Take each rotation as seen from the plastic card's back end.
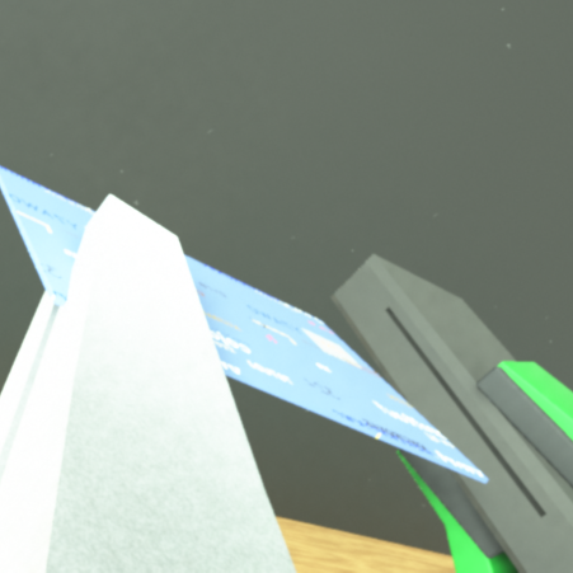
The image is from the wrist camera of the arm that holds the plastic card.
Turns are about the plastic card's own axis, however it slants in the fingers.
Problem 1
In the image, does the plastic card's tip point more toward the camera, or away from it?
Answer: Away

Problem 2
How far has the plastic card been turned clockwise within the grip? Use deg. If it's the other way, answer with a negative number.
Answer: -10.6

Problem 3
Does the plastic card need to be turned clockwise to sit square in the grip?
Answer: Yes
